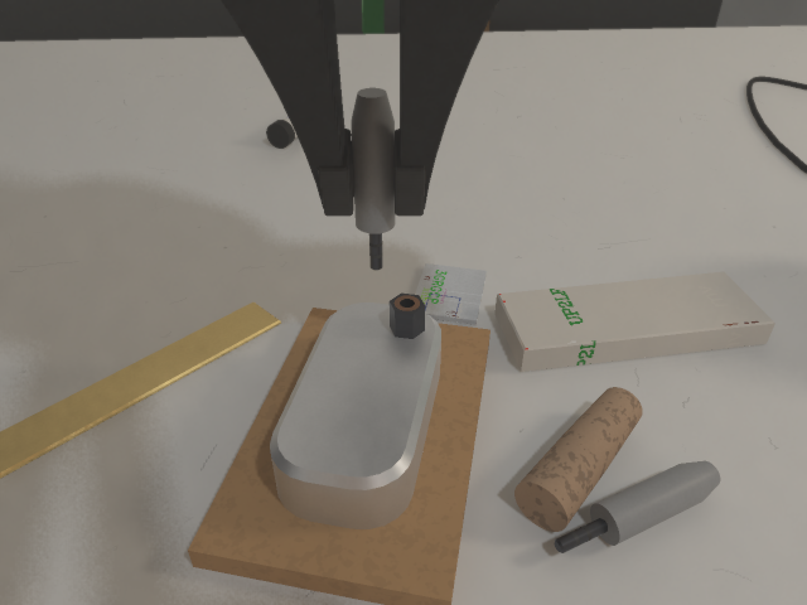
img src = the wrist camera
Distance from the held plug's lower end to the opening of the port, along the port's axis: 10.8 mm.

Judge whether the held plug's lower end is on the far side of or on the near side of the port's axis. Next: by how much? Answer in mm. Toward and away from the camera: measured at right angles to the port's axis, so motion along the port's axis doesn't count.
2 mm to the far side
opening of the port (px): (407, 303)
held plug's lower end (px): (376, 268)
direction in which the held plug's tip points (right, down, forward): [0.00, 0.81, 0.59]
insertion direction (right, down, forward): [0.00, 0.81, 0.59]
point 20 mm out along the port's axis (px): (407, 242)
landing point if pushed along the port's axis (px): (377, 299)
